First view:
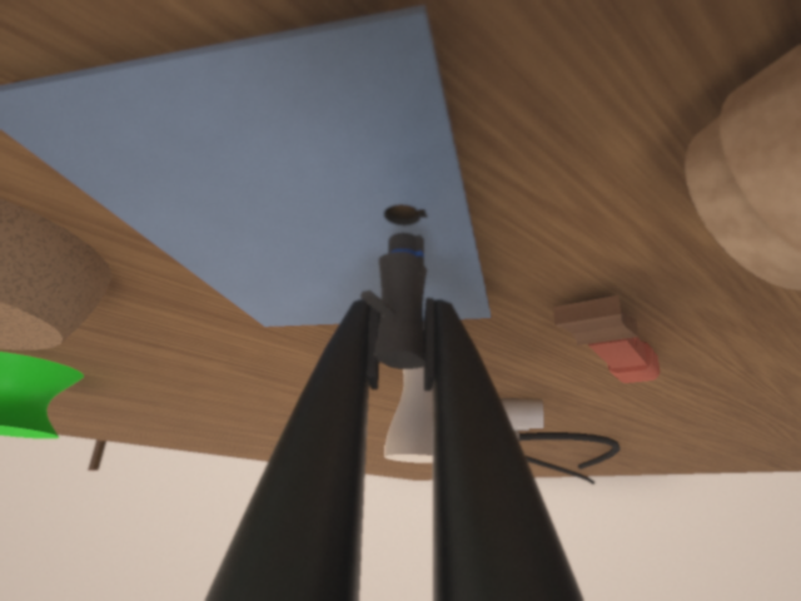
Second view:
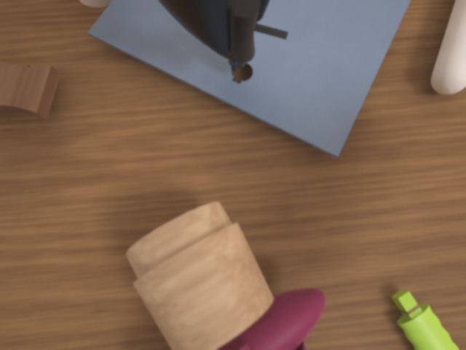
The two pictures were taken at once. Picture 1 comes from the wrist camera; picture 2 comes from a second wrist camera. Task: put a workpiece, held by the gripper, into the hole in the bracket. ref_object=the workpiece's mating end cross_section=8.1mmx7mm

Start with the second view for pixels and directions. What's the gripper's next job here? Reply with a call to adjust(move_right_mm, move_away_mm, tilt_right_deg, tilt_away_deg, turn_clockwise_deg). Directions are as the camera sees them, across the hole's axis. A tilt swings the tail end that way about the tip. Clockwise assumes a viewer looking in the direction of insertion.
adjust(2.2, -1.1, 1, 2, 11)
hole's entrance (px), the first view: [402, 215]
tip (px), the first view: [403, 240]
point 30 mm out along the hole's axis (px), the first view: [394, 342]
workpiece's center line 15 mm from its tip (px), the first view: [402, 301]
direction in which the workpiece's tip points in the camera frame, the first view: [0.02, -0.91, 0.40]
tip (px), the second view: [237, 60]
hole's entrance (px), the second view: [242, 71]
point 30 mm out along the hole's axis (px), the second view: [247, 12]
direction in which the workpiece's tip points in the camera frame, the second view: [0.00, 0.22, 0.97]
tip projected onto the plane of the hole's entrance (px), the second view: [236, 68]
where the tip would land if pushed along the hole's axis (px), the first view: [404, 221]

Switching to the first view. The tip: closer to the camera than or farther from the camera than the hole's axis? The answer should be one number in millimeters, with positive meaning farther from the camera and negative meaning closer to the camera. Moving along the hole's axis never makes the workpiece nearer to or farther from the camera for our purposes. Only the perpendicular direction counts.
2.4

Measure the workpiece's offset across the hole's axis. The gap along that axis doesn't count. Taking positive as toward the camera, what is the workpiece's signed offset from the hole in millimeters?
-2.4 mm
